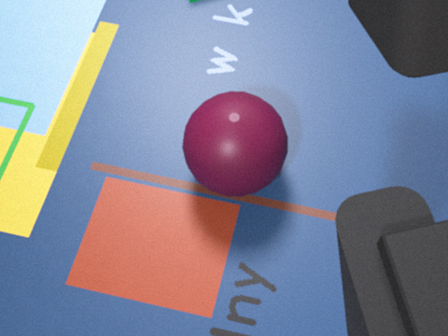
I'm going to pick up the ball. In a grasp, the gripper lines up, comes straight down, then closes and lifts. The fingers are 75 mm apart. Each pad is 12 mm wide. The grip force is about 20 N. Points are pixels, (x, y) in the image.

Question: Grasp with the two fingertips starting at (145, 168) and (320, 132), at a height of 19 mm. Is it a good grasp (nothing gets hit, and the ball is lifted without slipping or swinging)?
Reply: Yes
